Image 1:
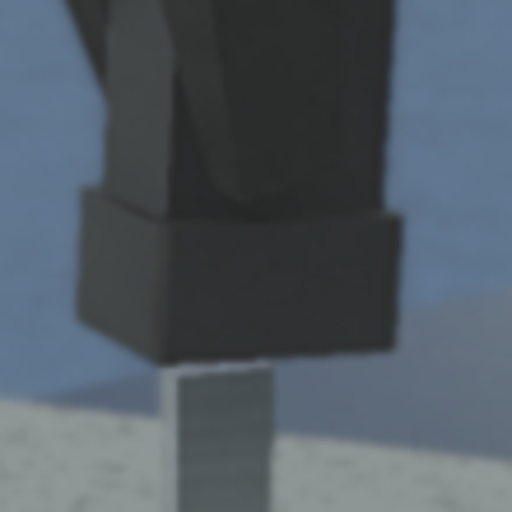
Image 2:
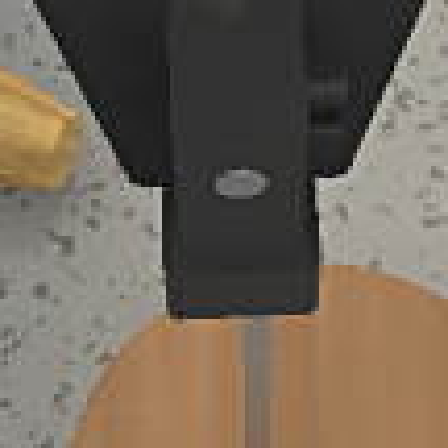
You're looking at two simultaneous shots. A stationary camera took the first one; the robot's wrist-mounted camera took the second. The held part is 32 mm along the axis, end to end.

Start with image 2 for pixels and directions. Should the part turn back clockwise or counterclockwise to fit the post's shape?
clockwise
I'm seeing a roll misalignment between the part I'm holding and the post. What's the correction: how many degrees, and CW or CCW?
2° CW
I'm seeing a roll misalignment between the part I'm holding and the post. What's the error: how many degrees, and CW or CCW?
2° CCW
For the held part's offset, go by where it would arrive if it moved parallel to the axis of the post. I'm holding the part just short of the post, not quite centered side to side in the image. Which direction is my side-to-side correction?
Rightward.
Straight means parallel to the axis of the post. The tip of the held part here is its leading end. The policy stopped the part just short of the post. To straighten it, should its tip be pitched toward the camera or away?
Its tip should be pitched toward the camera.
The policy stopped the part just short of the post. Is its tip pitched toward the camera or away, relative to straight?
Its tip is pitched away from the camera.
